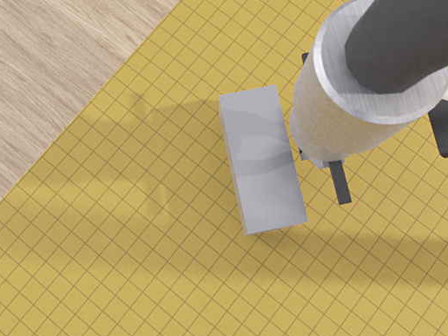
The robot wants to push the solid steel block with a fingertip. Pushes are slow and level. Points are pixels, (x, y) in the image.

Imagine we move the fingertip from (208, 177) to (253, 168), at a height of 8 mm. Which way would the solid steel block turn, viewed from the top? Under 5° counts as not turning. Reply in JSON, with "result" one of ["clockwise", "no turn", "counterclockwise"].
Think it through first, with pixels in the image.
In the image, it goes mostly right.
The center of mass is at (259, 163). Projected to the push's height, it's at (257, 167).
The push's line passes through the center of mass.
Pushing right, through the center of mass, slides it with almost no turn.
Answer: {"result": "no turn"}
